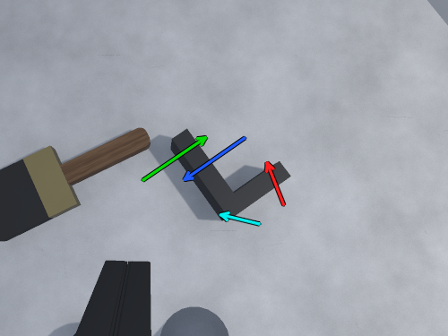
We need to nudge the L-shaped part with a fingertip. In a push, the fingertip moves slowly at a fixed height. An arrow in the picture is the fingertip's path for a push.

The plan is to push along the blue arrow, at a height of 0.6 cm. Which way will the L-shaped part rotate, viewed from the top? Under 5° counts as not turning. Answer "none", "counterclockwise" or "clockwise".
counterclockwise
